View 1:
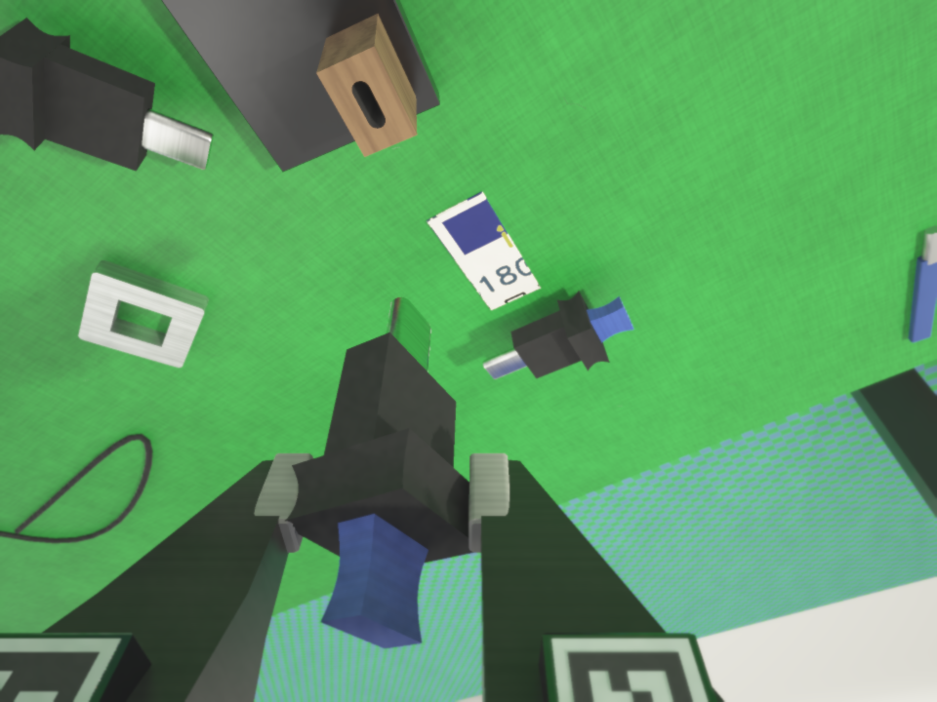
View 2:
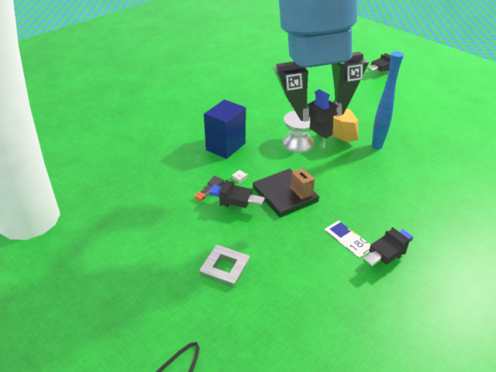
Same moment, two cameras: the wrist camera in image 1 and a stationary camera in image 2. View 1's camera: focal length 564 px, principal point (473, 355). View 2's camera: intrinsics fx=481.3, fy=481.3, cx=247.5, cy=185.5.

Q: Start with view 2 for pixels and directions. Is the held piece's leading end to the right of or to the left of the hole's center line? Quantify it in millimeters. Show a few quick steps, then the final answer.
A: Leading end at (320, 144), hole at (303, 175)
Gap along the axis ≈ 61.8 mm
Pushed straight in, it lands at (315, 186)
Its miss has a component of 13.3 px right
Scale that way ≈ 0.81 px/mm
Offset = 13.3 / 0.81 = 16.4 mm
So: Right, 16.4 mm
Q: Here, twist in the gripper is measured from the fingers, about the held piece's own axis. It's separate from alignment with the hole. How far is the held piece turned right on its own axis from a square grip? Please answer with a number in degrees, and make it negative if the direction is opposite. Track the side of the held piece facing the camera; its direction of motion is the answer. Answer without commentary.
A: 29
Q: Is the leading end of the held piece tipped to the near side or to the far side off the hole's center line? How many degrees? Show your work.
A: If it were straight, the held piece would be seen about 55° from end-on
It's seen about 52° from end-on
Its back end leans 55 - 52 = 3° to the near side, so its leading end points to the far side
So: Far side, 3°
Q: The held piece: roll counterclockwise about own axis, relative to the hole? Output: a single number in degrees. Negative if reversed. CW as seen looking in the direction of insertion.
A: 8
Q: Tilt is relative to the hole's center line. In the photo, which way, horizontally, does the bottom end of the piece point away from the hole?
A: Right
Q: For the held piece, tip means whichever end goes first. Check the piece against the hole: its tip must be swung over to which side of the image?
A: Left
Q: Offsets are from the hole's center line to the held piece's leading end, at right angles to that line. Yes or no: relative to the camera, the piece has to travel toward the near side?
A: No
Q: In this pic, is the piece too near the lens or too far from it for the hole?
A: Too near
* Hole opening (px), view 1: (369, 105)
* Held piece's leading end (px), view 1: (411, 315)
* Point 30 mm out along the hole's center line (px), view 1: (363, 159)
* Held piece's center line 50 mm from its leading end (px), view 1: (387, 518)
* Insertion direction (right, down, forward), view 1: [-0.08, -0.73, 0.68]
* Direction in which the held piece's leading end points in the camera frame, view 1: [0.01, -0.75, 0.66]
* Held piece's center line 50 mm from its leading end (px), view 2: (321, 108)
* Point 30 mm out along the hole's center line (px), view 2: (305, 156)
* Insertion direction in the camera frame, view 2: [-0.01, 0.76, 0.65]
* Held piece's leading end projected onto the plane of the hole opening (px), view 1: (410, 178)
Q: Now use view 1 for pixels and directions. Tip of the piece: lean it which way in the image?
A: Left
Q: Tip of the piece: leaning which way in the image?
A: Right
